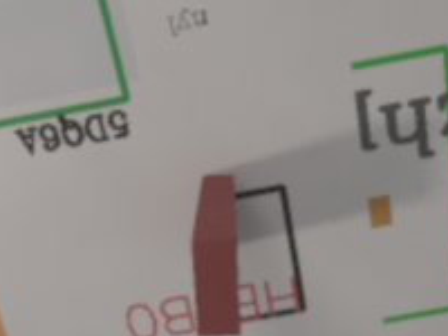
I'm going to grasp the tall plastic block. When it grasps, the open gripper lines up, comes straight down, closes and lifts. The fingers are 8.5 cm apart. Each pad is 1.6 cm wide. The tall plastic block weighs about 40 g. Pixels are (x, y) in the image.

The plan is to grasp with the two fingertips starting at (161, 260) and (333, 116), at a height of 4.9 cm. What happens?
A finger catches its edge, and pushes it aside.
